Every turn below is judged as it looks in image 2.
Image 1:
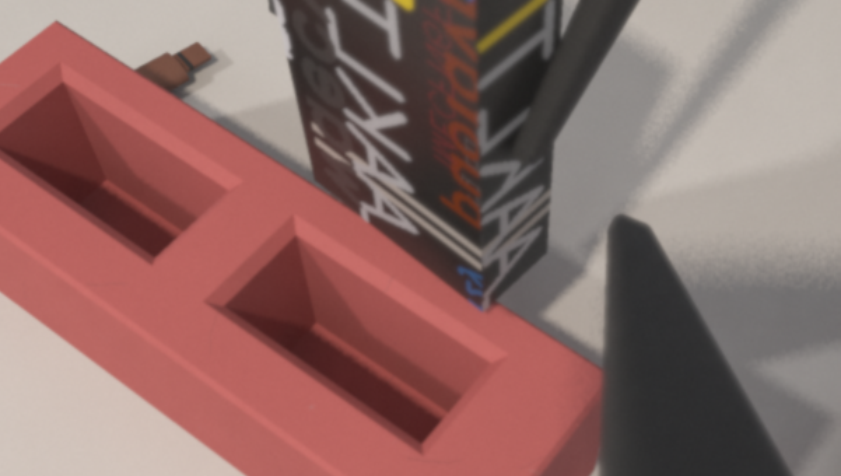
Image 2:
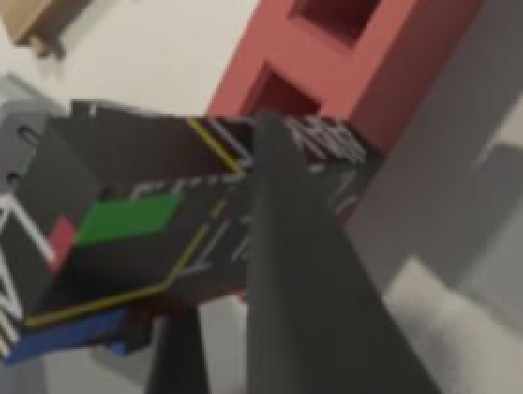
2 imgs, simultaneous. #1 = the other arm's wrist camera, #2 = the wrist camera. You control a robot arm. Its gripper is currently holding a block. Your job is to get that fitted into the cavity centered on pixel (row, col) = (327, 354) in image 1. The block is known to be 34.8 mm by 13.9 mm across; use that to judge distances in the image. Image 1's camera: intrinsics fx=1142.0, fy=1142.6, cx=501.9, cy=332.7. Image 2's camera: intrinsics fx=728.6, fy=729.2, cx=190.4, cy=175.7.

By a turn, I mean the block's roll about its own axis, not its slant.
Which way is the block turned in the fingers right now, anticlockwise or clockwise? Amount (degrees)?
clockwise, 6°
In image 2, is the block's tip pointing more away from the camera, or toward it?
away
